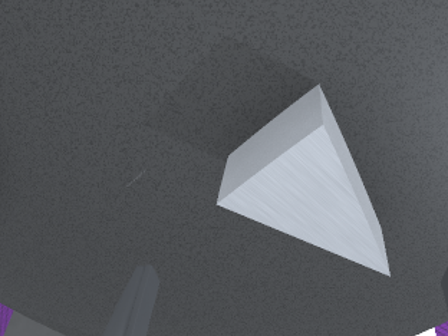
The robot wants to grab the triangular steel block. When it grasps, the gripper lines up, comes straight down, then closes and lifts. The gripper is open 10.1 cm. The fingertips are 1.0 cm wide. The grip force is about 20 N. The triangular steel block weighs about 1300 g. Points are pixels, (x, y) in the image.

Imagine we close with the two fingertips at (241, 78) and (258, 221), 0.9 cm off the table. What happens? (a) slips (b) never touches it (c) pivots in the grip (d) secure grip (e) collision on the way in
a
